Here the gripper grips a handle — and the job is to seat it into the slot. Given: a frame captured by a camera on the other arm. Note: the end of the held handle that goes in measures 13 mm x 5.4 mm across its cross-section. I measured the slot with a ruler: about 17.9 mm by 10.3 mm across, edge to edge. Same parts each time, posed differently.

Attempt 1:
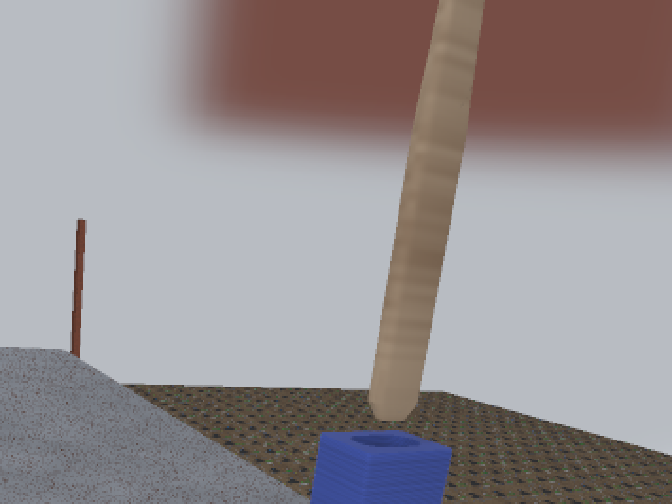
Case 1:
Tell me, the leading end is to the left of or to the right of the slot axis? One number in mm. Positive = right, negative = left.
0.0

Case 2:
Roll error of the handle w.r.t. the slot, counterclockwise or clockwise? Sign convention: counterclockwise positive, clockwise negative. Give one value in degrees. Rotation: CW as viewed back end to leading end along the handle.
0

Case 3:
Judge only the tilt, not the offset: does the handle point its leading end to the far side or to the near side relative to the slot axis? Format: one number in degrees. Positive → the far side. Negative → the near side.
0

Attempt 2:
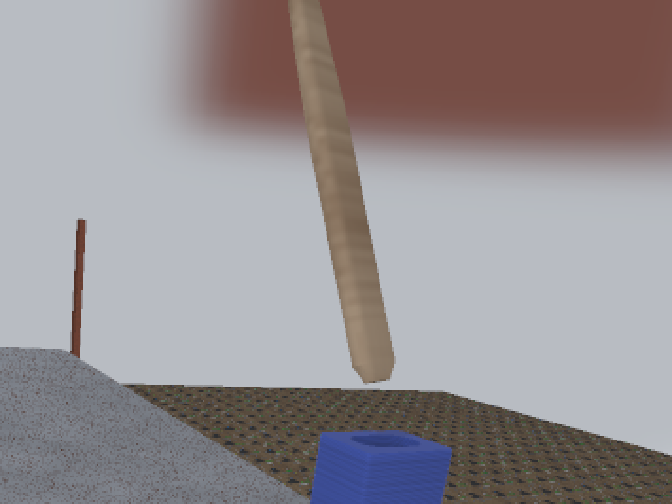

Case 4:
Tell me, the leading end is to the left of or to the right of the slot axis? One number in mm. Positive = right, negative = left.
-4.1

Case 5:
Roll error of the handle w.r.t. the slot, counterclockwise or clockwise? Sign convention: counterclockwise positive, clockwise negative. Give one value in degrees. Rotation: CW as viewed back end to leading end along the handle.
+15

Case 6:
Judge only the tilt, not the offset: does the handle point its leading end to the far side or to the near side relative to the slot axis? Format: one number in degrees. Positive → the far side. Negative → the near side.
-10

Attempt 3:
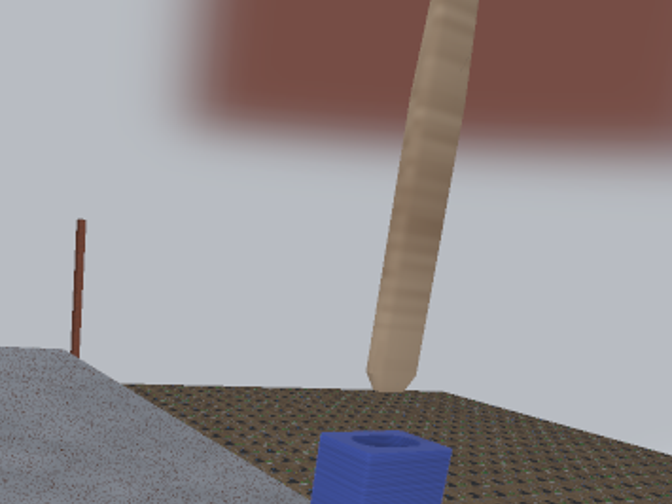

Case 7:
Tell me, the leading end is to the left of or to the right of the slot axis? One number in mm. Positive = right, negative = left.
-1.4

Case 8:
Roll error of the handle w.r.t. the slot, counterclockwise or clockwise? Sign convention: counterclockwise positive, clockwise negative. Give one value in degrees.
0

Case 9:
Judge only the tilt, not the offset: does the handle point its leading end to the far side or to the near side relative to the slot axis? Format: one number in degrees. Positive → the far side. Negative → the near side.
0

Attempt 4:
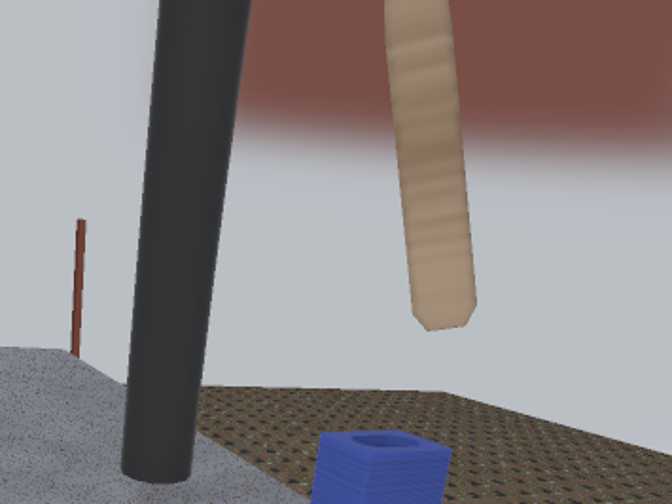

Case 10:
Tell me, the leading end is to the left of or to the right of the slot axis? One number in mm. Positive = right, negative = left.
+8.3

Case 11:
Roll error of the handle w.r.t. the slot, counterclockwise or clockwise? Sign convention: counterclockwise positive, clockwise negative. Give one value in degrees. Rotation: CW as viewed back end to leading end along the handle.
-43

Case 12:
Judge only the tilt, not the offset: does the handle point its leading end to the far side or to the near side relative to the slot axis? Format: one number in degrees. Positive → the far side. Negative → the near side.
-6
